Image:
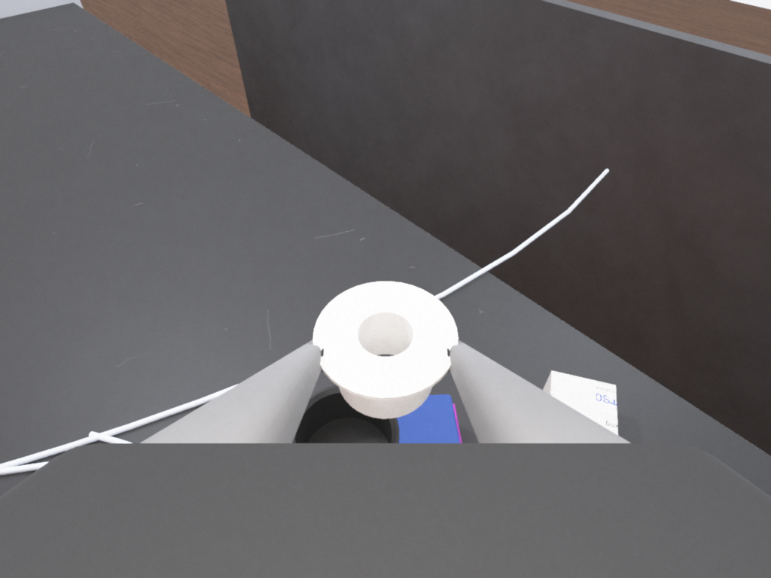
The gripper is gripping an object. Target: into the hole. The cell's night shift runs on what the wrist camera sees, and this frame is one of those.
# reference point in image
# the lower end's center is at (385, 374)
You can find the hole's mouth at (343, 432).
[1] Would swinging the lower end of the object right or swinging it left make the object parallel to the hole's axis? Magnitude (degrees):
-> 0 deg

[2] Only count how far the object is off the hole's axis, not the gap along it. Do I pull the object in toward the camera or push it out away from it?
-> Pull it in toward the camera, 8.6 mm.

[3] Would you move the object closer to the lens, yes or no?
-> Yes

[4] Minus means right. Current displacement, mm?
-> -19.7 mm

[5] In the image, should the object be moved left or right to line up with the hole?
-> Left

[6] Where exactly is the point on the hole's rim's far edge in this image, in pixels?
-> (342, 390)

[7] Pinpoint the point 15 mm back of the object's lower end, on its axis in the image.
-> (385, 353)

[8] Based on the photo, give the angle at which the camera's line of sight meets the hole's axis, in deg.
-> 26

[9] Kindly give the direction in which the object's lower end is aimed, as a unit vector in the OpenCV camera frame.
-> [0.00, 0.68, 0.74]

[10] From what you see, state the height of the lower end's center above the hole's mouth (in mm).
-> 31.4

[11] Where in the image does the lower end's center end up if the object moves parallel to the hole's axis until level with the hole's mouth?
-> (385, 411)

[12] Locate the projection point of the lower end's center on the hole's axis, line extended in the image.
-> (338, 396)
